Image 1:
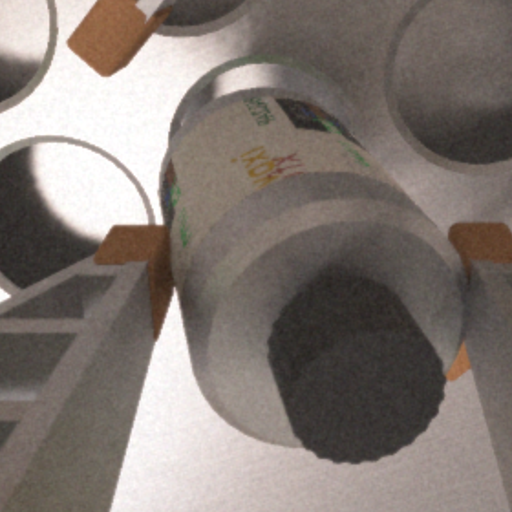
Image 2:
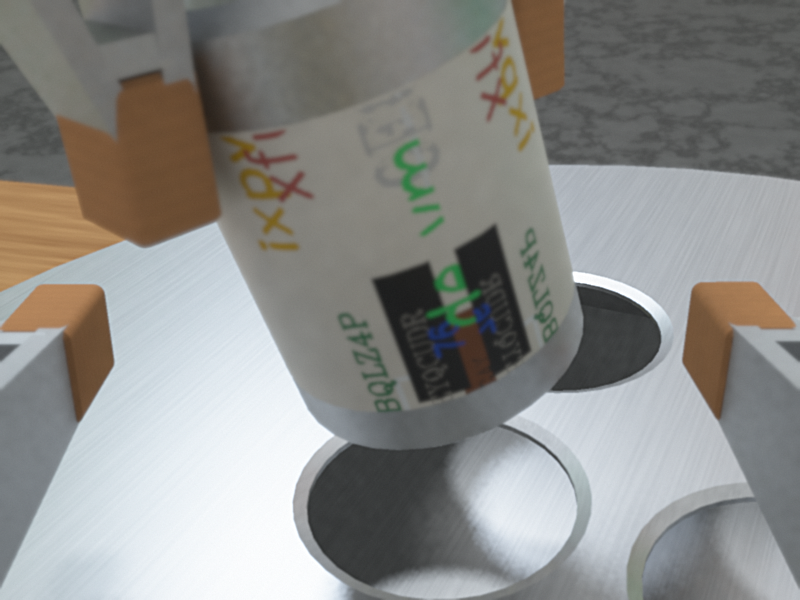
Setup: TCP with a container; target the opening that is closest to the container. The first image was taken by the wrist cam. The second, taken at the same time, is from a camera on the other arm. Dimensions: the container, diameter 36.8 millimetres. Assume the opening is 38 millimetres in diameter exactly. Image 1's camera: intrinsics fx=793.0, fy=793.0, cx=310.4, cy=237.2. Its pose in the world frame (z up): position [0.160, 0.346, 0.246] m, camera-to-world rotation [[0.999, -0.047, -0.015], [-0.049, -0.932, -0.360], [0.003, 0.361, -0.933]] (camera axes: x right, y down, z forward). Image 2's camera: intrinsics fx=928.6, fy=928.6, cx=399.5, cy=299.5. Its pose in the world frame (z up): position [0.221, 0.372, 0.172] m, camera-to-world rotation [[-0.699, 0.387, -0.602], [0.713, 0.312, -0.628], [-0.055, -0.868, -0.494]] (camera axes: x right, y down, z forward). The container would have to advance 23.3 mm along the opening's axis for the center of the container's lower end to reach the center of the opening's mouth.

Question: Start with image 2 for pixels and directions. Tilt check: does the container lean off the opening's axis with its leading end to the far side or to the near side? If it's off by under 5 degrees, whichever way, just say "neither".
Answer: far side
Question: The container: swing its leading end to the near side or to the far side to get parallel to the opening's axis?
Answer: near side
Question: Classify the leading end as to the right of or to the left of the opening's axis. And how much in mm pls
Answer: right, 0.9 mm
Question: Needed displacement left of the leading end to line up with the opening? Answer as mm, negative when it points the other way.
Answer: +0.9
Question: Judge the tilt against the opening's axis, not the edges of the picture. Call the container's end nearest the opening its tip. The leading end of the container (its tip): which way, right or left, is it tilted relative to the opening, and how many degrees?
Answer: Right, 13.5°
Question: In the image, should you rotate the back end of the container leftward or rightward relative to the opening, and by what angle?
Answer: Rightward, 13.5°
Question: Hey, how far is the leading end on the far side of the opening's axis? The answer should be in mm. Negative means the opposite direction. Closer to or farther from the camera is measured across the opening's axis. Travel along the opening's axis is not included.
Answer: -0.6
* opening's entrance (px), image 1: (266,155)
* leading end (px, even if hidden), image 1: (258,182)
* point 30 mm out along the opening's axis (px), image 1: (258,200)
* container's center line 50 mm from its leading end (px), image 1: (331,326)
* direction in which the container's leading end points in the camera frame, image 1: [-0.24, -0.43, 0.87]
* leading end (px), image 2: (441,353)
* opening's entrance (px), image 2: (440,490)
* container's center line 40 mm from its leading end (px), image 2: (340,65)
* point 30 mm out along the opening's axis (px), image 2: (432,305)
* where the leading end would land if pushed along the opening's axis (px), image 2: (447,493)
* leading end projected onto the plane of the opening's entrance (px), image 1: (265,150)
